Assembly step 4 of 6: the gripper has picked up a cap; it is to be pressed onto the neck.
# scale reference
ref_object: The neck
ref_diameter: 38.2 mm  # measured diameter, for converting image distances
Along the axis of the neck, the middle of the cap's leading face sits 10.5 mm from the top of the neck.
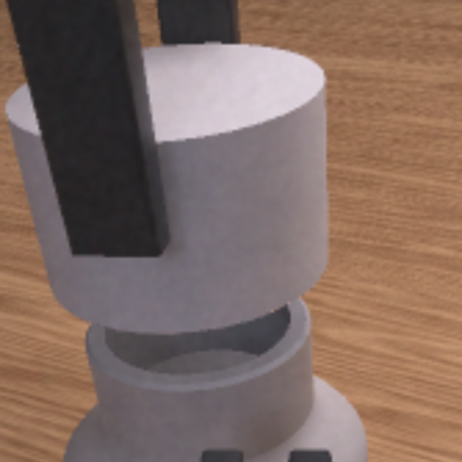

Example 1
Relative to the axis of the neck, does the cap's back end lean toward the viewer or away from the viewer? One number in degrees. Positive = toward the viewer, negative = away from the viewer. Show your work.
Leading end at [189, 263]
20 mm back along its center line: [172, 133]
If it were straight, that would be at [171, 133]
The difference has a component of 0.2 px away from the viewer
At about 2.35 px/mm, that's 0.2 / 2.35 = 0.1 mm
Its back end leans asin(0.1 / 20) = 0° that way
Answer: 0

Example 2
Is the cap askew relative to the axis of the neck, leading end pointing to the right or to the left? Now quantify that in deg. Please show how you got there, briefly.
Leading end at [189, 263]
20 mm back along its center line: [172, 133]
If it were straight, that would be at [171, 133]
The difference has a component of 0.2 px to the right
At about 6.95 px/mm, that's 0.2 / 6.95 = 0.0 mm
Its back end leans asin(0.0 / 20) = 0° that way
Answer: 0°
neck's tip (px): [197, 322]
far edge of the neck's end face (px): [190, 273]
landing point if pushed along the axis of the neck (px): [197, 321]
